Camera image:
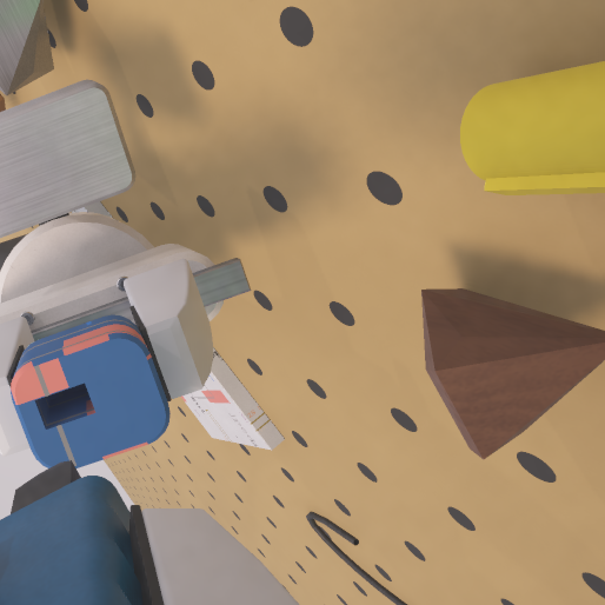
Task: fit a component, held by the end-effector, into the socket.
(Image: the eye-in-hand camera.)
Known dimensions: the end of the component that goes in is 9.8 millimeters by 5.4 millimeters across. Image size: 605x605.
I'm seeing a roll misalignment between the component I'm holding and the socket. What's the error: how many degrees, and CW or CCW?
9° CCW
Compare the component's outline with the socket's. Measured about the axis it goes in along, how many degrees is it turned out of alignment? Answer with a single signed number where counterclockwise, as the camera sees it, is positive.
+9 degrees
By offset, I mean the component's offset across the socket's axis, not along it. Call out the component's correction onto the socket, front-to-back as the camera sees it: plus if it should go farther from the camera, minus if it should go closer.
-1.5 mm
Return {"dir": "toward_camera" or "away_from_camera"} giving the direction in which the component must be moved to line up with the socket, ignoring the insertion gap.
{"dir": "toward_camera"}
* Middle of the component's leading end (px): [53, 473]
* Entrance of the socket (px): [65, 406]
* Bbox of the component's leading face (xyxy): [39, 462, 67, 484]
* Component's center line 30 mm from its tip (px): [43, 587]
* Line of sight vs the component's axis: 24 degrees
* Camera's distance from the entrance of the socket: 13.3 cm
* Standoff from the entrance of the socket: 29.1 mm
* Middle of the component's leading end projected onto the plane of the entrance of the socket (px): [59, 412]
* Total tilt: 0 degrees
